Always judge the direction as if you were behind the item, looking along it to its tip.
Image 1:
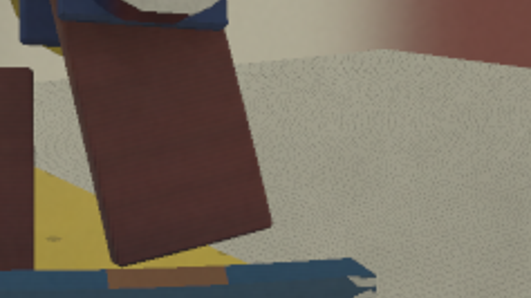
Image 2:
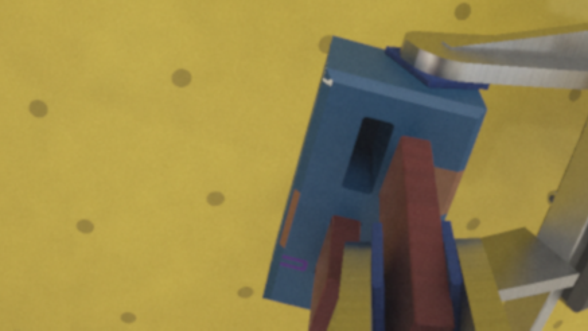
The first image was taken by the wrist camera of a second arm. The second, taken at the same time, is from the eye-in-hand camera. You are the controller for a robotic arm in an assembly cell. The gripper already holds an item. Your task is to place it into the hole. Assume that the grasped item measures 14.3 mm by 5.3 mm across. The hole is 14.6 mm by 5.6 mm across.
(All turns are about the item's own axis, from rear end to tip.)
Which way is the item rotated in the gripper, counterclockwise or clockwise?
clockwise
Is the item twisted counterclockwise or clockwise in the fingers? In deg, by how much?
clockwise, 16°
